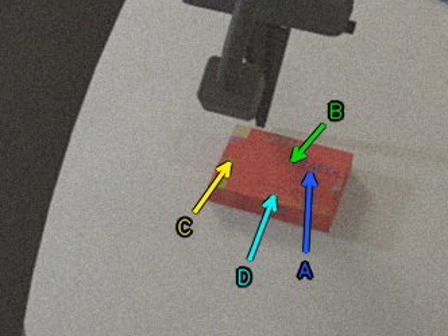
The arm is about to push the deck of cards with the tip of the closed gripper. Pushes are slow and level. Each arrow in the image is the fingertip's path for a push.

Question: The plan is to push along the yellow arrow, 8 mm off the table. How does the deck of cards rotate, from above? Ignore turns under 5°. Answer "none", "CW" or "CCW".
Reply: CW
